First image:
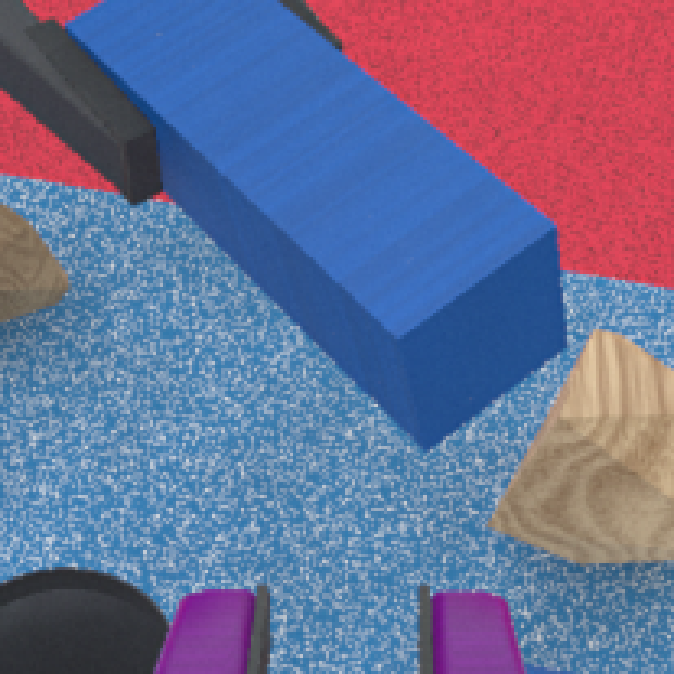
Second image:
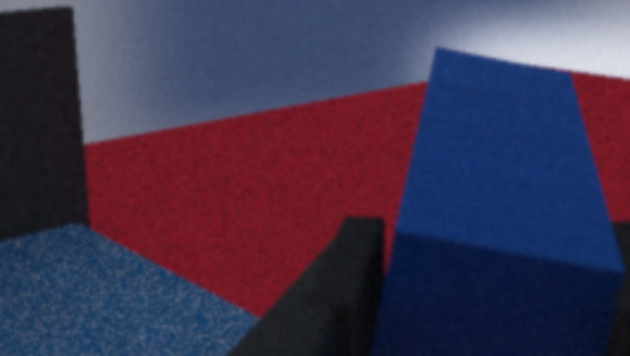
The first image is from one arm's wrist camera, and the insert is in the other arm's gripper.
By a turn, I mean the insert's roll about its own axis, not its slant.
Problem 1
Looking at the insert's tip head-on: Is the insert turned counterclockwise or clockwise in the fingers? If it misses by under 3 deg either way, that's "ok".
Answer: counterclockwise

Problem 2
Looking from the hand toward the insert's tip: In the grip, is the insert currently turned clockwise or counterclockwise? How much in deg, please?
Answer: clockwise, 10 deg

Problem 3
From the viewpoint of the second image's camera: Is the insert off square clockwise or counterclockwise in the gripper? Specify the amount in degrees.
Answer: clockwise, 10 deg
